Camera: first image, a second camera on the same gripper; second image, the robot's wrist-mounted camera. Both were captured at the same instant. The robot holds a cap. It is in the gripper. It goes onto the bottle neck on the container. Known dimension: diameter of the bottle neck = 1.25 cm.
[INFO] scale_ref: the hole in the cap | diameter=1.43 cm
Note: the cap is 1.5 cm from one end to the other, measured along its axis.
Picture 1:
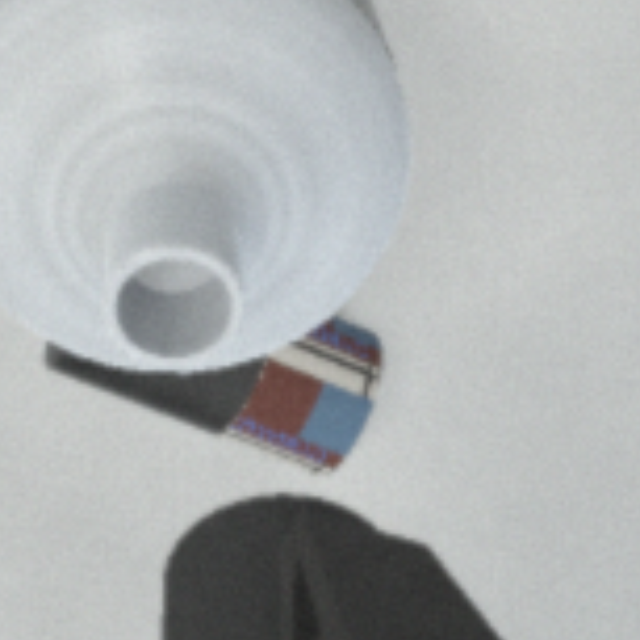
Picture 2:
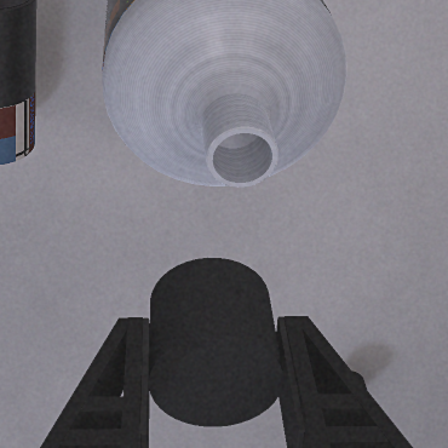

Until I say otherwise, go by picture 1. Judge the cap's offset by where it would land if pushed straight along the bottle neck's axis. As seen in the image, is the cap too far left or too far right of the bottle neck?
Too far right
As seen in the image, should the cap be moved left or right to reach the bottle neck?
Left
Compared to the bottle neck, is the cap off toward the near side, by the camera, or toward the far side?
Toward the far side, 11.4 mm.
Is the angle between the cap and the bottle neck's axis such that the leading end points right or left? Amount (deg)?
1 deg right
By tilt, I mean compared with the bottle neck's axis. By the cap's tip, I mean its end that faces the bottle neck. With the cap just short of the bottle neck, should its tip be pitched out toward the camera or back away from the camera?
Back away from the camera
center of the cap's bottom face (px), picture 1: (280,581)
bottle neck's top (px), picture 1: (174,309)
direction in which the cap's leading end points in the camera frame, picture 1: [-0.01, -0.51, 0.86]
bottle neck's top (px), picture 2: (242,158)
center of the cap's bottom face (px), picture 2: (209,301)
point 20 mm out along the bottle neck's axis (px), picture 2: (260,234)
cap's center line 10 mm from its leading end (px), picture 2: (213,353)
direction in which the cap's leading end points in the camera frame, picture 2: [-0.01, -0.51, 0.86]
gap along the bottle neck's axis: 2.19 cm
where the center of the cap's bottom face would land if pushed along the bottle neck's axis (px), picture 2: (198,212)
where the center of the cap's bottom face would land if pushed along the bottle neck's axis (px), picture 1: (263,411)
